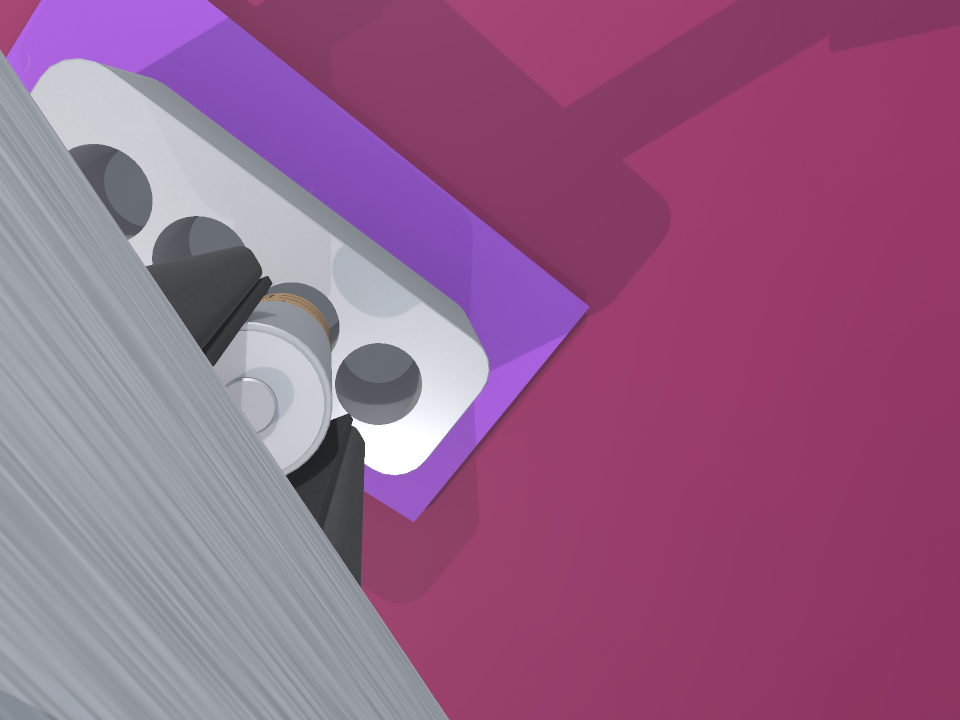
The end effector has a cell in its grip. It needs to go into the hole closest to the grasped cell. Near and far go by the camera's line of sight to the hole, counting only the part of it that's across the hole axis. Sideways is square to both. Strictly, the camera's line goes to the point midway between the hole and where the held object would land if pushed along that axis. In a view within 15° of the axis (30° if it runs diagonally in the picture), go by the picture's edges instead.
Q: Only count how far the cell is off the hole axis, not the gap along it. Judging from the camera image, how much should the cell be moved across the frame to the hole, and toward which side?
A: 0.9 mm toward the right

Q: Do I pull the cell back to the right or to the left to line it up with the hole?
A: right

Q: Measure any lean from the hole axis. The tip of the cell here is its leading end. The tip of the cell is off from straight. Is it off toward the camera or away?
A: away
